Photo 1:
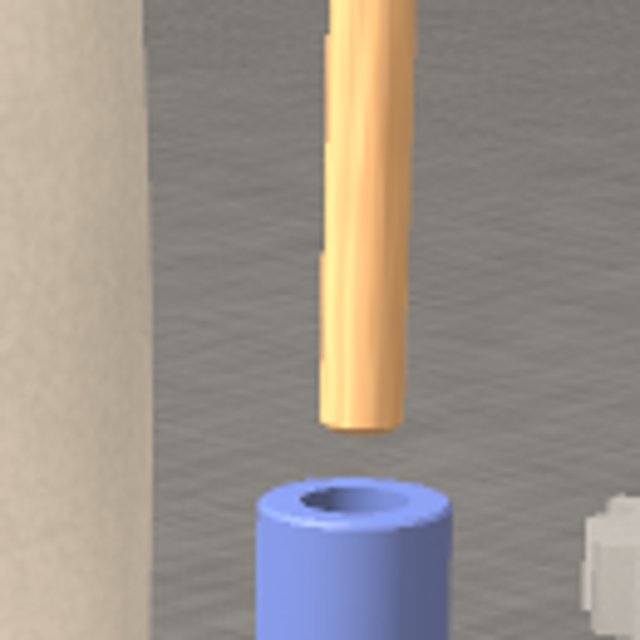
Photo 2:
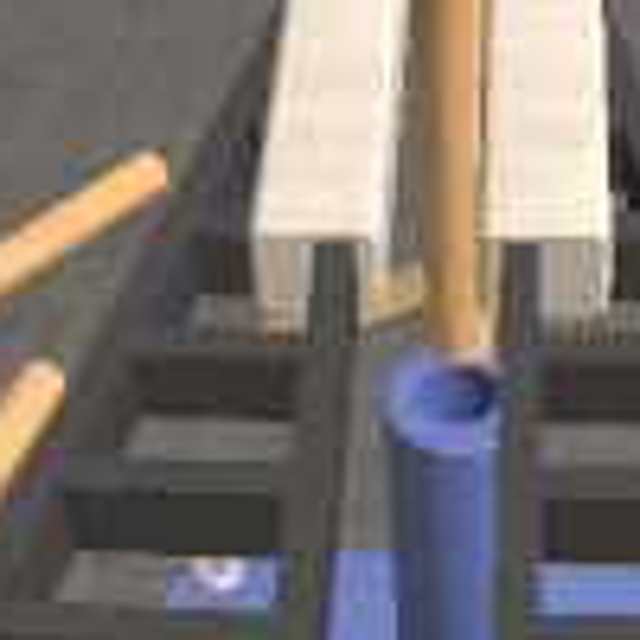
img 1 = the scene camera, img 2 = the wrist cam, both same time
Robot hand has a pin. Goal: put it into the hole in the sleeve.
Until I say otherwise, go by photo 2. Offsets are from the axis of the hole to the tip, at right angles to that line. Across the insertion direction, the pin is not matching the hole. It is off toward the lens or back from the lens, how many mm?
Back from the lens, 0.7 mm.
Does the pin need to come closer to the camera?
Yes.
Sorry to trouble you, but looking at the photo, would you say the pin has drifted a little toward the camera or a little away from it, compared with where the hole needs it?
away
